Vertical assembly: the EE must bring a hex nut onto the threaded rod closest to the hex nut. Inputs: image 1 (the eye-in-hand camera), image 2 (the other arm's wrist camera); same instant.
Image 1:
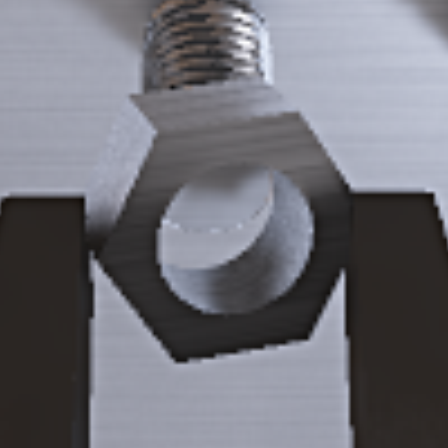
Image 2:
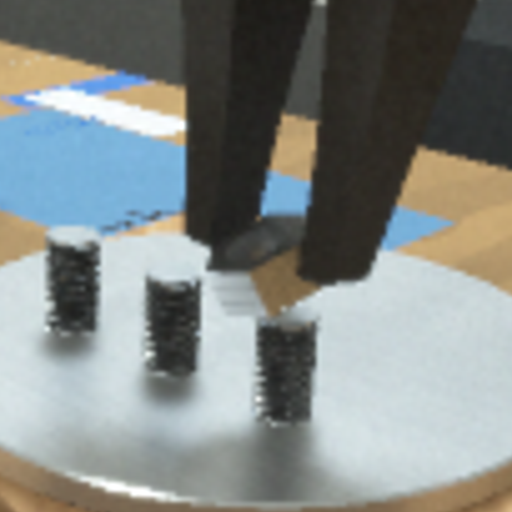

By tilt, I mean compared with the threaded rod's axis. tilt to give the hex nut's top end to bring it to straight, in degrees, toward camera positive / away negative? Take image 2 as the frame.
-7°
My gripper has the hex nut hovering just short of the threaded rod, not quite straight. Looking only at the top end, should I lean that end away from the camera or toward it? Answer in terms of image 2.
Away from the camera.
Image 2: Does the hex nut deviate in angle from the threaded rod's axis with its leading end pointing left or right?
Right
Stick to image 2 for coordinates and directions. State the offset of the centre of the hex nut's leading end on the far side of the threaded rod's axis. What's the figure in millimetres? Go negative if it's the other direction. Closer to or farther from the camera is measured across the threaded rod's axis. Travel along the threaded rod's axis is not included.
-2.7
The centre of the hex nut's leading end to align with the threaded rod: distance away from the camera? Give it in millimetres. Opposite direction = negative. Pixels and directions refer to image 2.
2.7
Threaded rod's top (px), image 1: (206, 184)
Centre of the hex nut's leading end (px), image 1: (201, 197)
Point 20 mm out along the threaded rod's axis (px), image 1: (207, 386)
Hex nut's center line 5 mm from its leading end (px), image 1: (221, 221)
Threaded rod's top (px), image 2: (288, 313)
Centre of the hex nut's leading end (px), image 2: (278, 288)
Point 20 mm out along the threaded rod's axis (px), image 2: (295, 191)
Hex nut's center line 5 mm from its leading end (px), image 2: (266, 261)
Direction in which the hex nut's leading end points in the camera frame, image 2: [0.39, 0.88, 0.26]
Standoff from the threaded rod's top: 5.1 mm
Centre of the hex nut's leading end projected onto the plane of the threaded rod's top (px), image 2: (276, 319)
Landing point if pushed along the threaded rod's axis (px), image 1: (201, 149)
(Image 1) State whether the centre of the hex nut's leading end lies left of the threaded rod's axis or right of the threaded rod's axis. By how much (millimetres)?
Left, 0.4 mm
